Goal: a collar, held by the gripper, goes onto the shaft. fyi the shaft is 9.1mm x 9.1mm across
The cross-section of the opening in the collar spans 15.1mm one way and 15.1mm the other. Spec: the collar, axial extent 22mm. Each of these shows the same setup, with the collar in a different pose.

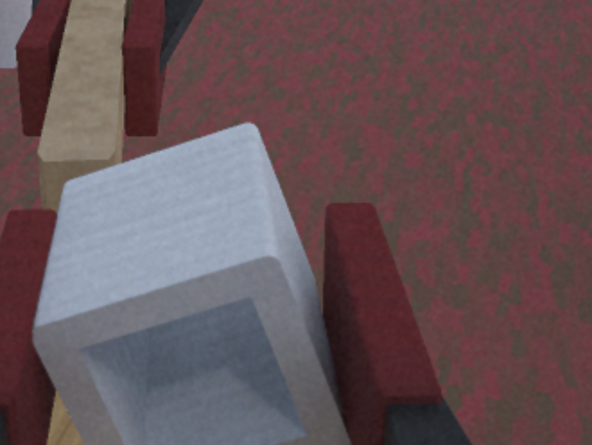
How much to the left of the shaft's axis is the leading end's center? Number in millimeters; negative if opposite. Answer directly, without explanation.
-12.9

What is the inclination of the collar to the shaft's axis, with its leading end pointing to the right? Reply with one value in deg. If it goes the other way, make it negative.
+2.0

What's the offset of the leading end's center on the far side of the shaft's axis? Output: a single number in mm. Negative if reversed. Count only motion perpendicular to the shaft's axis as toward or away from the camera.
-0.8

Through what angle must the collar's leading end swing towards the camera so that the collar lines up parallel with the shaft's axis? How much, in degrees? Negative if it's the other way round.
+0.7

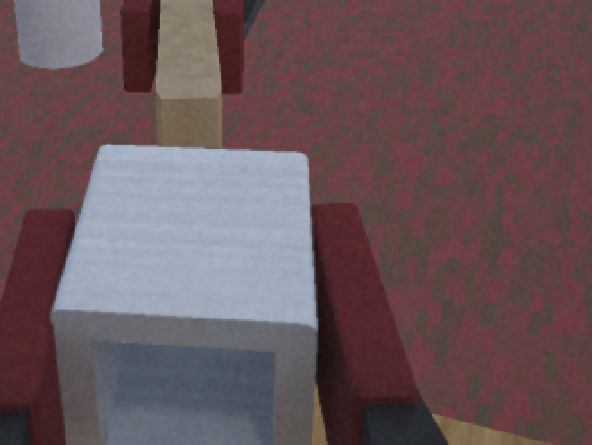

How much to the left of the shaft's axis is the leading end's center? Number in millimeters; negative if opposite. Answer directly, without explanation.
-1.3

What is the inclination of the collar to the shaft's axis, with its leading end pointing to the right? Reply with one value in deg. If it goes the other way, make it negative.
+5.9

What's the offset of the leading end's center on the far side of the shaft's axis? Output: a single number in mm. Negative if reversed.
-2.2

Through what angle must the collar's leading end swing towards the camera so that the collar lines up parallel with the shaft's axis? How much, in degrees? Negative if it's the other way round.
-7.4

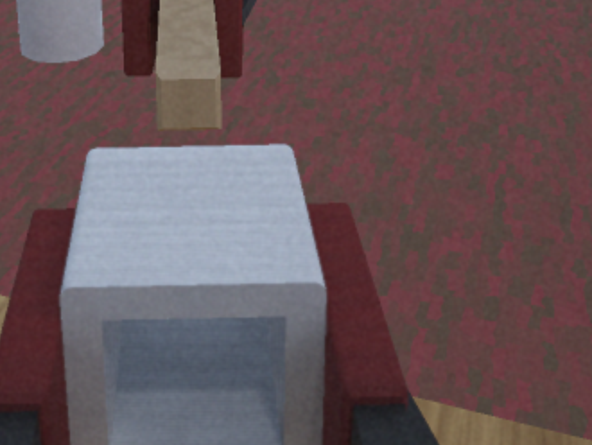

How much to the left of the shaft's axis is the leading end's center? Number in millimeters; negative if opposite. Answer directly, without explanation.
0.0

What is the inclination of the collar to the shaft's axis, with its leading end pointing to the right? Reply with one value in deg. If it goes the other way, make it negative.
0.0

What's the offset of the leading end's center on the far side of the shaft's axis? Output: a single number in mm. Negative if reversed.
0.0

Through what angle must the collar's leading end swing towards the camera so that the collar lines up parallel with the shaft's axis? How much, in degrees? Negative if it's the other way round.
0.0

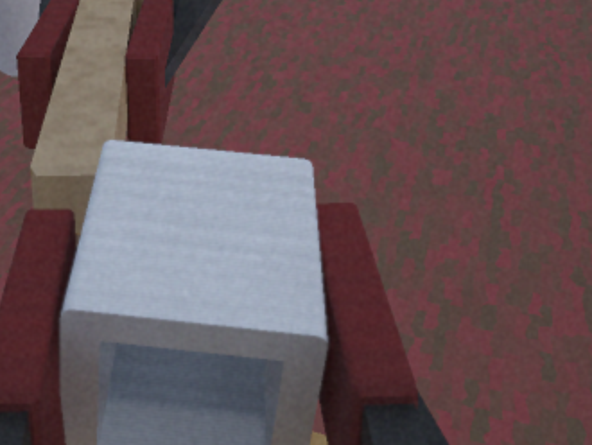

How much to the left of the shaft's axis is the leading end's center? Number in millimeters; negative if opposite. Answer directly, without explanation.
-14.4

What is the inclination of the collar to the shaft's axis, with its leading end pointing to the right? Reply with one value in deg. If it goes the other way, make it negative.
+3.9

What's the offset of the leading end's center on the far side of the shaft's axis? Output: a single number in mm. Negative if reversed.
-2.1

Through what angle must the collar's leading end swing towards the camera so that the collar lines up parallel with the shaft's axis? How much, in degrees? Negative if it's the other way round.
-8.8

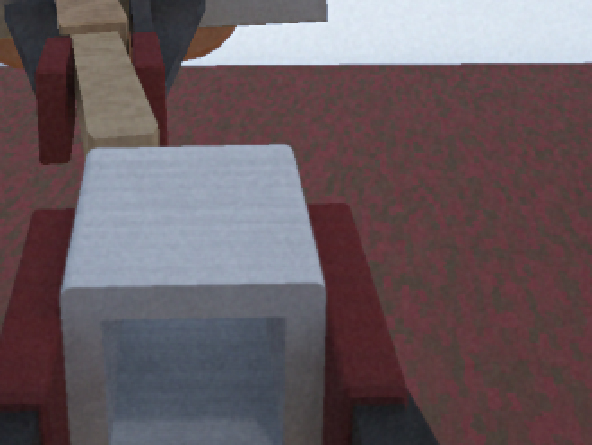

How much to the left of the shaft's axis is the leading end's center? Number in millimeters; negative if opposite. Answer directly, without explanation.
-4.8

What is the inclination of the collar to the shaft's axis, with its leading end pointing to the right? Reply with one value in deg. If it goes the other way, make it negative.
+11.9

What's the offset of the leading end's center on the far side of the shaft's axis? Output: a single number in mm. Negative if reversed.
+2.5

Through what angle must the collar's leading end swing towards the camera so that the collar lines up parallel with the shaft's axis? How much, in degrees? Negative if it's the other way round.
-7.8

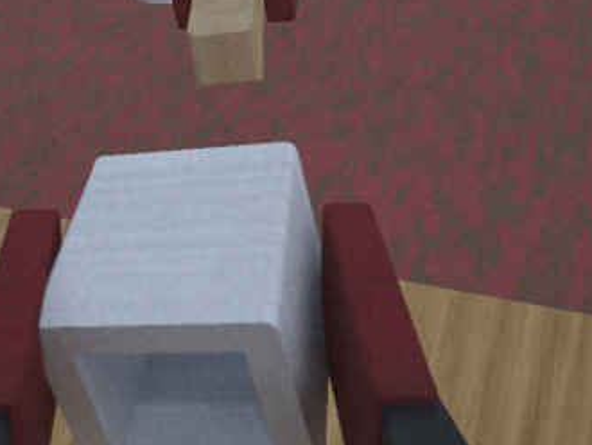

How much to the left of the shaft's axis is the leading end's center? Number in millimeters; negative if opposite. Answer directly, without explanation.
-0.6

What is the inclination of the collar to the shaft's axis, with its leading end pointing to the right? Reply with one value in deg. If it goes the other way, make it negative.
+5.1

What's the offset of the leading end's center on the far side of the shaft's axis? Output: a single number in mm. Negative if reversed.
+3.5

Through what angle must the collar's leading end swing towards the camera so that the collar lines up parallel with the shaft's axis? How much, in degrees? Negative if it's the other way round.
-5.4

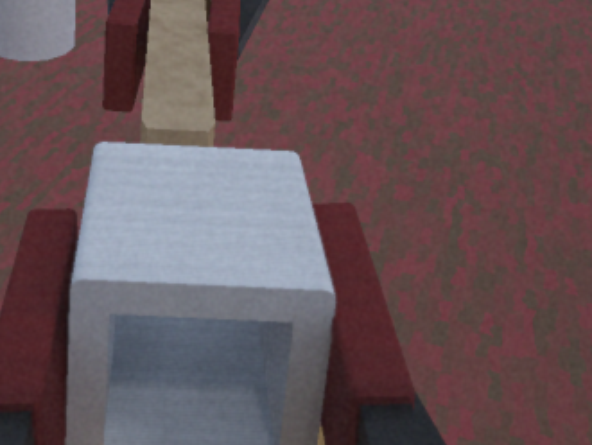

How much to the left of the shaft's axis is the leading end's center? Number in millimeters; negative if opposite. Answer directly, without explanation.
-1.6

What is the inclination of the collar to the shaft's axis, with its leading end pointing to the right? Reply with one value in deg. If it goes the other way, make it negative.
-0.2

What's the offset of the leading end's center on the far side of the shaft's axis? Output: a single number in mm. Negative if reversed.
+0.5

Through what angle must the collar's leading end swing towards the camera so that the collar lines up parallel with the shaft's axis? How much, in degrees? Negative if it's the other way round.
0.0

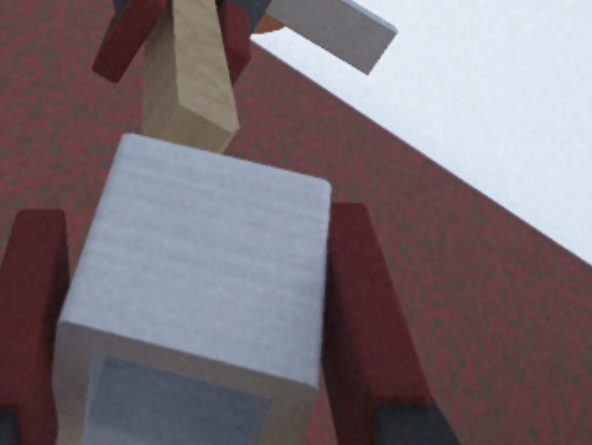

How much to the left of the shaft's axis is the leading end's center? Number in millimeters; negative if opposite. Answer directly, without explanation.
-1.6

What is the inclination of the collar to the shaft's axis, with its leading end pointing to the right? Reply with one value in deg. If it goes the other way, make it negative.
+13.8

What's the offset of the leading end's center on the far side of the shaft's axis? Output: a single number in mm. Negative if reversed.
+0.8

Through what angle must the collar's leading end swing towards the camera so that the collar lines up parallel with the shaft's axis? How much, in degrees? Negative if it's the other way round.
-16.5
